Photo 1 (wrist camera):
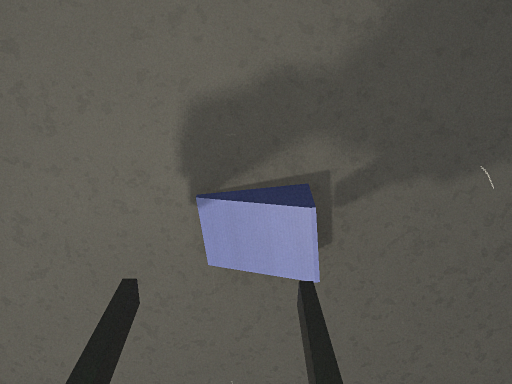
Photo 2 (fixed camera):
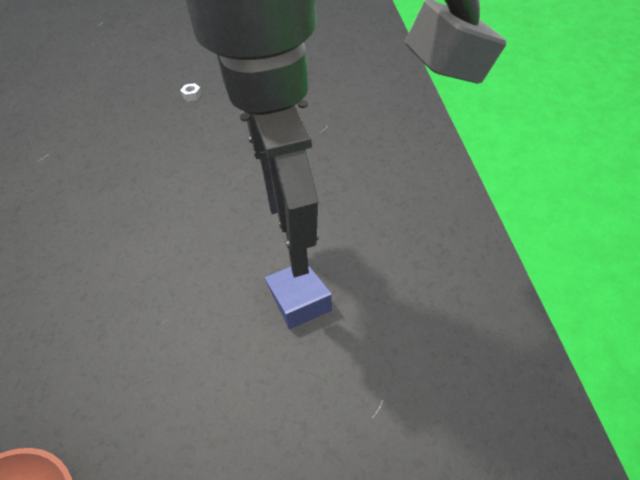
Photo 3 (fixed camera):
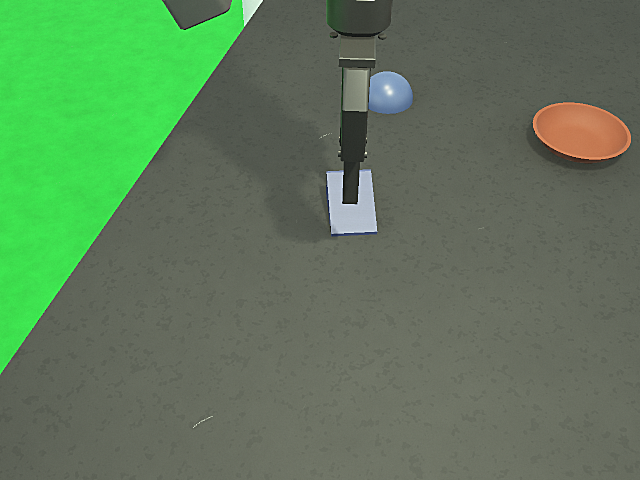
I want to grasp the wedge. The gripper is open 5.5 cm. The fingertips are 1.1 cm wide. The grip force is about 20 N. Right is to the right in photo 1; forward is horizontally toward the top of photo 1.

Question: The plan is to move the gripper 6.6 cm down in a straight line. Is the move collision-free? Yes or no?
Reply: No
